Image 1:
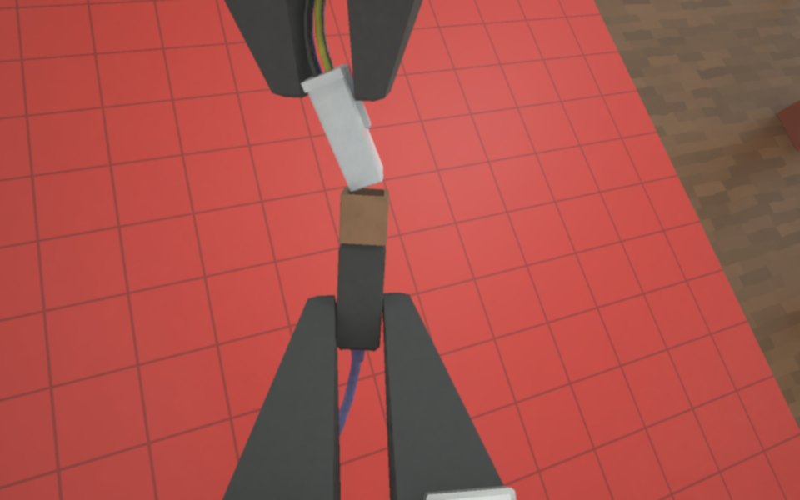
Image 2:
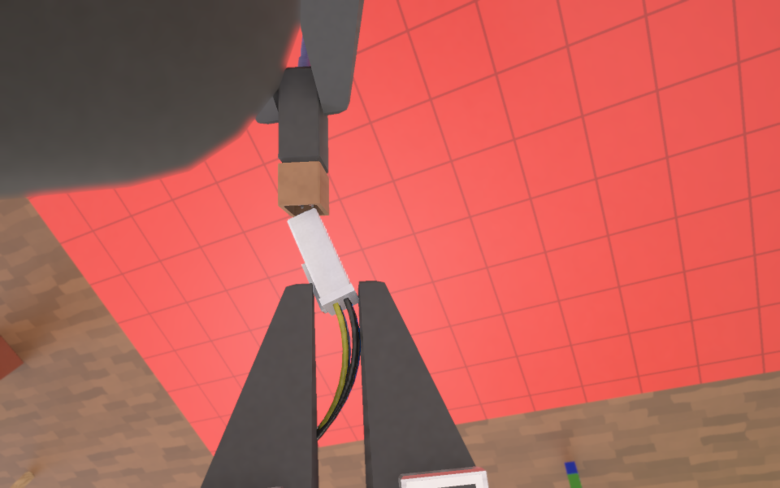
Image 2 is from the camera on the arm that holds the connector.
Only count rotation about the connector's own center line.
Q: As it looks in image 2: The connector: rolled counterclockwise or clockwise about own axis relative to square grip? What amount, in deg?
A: Counterclockwise, 10°

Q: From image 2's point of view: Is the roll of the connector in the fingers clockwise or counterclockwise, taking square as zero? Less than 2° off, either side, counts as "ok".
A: Counterclockwise

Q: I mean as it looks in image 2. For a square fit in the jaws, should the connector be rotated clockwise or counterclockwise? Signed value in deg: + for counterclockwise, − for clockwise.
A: -10
